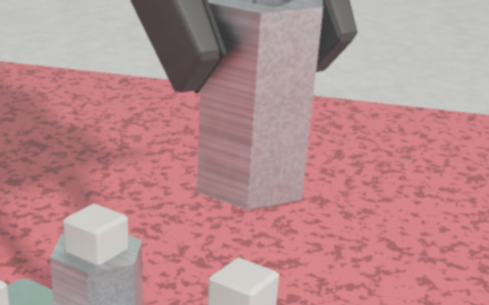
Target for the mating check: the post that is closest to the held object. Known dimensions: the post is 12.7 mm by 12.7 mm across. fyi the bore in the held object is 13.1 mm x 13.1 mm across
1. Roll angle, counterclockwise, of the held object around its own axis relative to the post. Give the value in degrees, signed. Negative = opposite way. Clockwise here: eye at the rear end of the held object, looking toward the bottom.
0.0
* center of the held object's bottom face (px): (250, 184)
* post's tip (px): (244, 273)
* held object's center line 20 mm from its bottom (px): (256, 96)
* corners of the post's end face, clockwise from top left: (213, 274), (238, 257), (275, 271), (250, 289)
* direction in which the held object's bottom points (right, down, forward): [-0.02, 0.82, 0.58]
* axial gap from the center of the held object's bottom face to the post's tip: 23.1 mm
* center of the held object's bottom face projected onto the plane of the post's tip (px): (244, 272)
